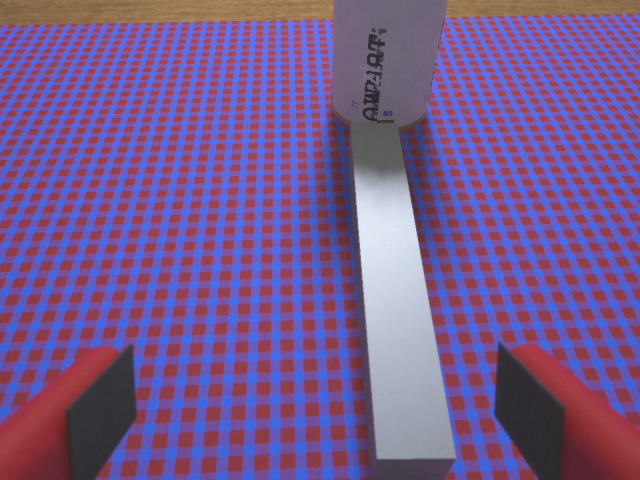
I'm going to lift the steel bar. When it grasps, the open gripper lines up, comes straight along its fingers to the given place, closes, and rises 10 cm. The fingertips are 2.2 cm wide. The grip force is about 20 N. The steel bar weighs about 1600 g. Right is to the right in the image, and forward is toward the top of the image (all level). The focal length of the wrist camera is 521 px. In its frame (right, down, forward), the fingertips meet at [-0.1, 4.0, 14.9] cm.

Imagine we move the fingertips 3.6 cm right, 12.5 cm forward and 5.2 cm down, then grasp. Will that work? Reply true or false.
false

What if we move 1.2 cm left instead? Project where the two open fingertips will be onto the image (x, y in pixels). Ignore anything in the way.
[92, 380] and [453, 378]

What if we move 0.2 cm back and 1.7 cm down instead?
[148, 411] and [482, 409]

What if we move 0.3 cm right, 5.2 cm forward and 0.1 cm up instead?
[176, 241] and [470, 240]

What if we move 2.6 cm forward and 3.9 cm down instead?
[178, 363] and [453, 362]
